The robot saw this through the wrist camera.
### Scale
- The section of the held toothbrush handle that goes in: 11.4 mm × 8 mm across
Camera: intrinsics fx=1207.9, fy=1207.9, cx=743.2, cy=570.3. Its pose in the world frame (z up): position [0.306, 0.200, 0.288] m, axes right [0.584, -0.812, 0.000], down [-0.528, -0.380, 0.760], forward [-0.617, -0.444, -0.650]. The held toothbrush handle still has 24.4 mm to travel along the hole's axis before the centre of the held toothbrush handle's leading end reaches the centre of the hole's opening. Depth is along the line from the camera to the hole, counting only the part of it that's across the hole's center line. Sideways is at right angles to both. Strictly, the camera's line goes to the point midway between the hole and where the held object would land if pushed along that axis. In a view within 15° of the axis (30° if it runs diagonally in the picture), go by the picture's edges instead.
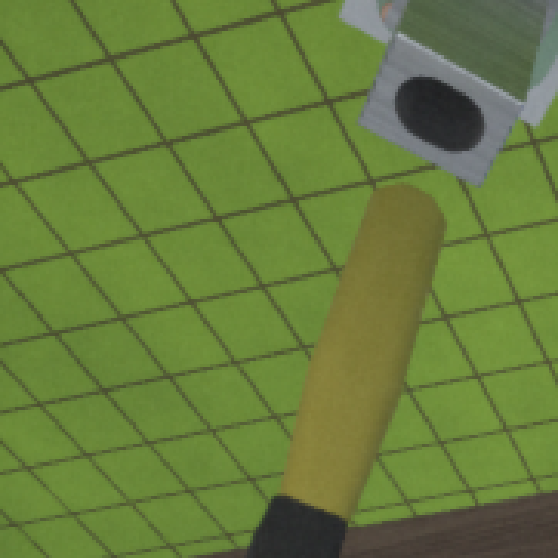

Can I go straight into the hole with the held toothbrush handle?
Yes. It's lined up and straight, so guide it straight in.
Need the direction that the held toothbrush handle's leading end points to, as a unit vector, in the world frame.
[0.00, 0.00, -1.00]
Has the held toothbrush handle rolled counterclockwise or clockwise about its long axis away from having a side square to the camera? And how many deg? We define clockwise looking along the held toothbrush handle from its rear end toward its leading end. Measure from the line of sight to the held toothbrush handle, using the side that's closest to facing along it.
7° clockwise
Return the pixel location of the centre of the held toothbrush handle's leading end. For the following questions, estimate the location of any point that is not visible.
[412, 200]
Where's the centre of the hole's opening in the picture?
[439, 115]
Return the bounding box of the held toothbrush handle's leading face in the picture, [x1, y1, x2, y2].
[389, 182, 435, 218]
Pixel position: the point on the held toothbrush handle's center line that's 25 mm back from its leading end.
[379, 305]
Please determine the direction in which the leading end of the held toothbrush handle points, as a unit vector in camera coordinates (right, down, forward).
[0.00, -0.76, 0.65]
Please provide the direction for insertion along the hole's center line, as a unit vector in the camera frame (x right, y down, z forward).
[0.00, -0.76, 0.65]
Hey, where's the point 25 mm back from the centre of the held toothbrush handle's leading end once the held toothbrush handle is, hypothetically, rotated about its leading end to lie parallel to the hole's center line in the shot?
[379, 305]
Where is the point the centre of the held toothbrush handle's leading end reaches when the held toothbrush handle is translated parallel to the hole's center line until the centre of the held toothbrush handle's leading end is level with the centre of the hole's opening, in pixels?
[439, 115]
